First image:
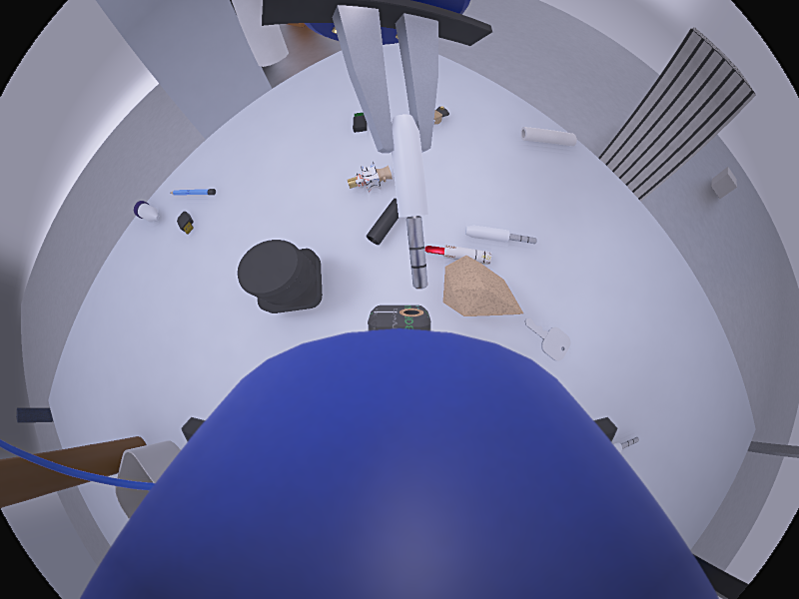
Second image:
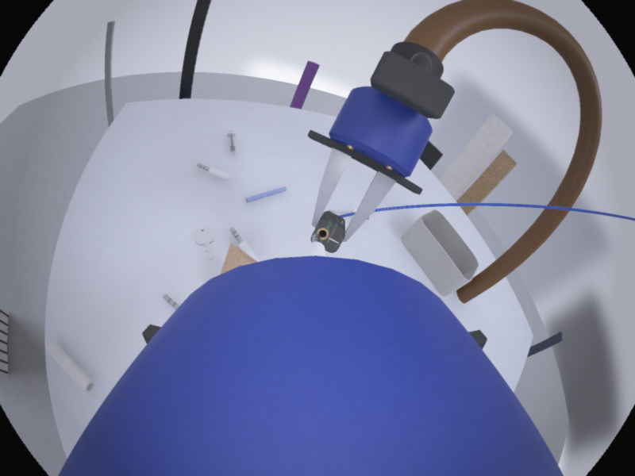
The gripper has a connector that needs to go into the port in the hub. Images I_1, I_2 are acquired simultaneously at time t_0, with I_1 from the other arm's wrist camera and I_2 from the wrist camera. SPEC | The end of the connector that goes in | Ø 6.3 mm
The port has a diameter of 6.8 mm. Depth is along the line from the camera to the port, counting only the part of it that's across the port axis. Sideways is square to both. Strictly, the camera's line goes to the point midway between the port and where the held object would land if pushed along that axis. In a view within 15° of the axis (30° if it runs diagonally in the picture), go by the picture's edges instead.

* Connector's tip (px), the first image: [420, 287]
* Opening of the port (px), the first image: [411, 312]
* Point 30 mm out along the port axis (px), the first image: [412, 240]
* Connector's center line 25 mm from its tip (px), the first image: [414, 227]
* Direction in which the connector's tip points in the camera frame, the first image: [0.11, 0.94, 0.33]
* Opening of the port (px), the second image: [322, 233]
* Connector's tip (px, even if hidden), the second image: [316, 237]
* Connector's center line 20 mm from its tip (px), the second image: [316, 245]
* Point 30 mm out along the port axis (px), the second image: [318, 245]
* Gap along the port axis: 10.4 mm
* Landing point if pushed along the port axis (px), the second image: [317, 233]
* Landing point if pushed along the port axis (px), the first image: [420, 311]
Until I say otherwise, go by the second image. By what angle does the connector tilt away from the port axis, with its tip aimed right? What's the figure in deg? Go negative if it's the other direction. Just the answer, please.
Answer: -6.4
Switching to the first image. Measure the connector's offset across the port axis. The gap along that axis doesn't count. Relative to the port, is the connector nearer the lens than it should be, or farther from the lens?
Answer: Farther
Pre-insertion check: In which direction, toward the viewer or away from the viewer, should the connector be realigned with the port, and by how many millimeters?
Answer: Toward the viewer, 2.1 mm
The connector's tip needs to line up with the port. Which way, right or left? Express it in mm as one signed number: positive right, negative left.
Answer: -3.6
